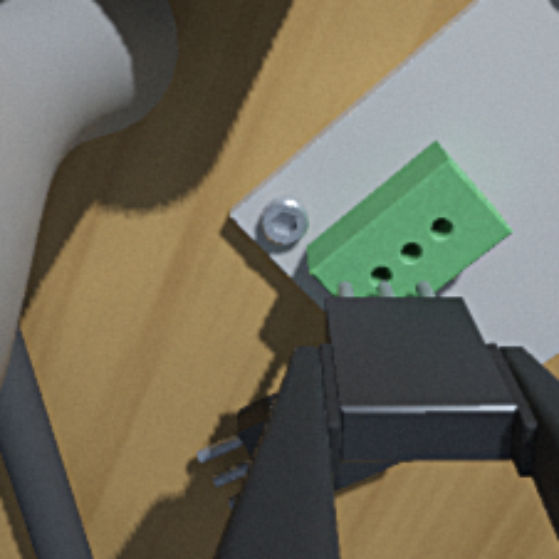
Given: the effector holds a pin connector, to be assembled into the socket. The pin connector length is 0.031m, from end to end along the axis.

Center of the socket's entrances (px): (410, 253)
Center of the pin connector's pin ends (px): (383, 288)
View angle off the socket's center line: 26°
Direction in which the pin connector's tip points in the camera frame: [0.01, -0.29, 0.96]
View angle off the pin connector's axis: 28°
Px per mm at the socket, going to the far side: 7.0
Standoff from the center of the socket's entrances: 2 mm
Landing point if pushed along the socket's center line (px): (381, 280)
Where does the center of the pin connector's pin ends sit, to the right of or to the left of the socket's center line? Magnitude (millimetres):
Left, 5 mm
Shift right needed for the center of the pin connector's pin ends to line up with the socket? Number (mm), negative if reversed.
+5
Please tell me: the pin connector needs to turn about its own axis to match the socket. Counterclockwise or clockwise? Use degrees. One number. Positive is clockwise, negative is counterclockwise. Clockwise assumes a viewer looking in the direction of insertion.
-42
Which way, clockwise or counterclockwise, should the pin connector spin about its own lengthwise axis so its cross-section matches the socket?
Counterclockwise
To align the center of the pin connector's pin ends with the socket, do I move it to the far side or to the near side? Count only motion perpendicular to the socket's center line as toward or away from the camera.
Near side
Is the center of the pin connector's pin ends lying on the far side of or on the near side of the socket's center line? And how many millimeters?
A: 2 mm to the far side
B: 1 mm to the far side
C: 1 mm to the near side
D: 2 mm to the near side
A
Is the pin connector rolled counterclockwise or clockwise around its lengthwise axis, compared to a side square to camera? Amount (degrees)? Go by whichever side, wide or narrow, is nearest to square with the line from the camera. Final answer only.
Clockwise, 16°
